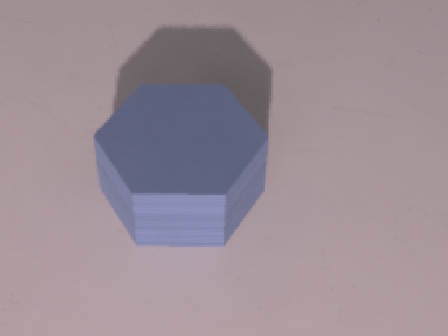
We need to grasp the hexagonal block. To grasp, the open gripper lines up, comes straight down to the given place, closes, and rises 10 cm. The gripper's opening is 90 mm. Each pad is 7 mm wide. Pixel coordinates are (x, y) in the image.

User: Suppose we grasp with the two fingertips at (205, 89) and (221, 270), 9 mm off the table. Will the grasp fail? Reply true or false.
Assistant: false
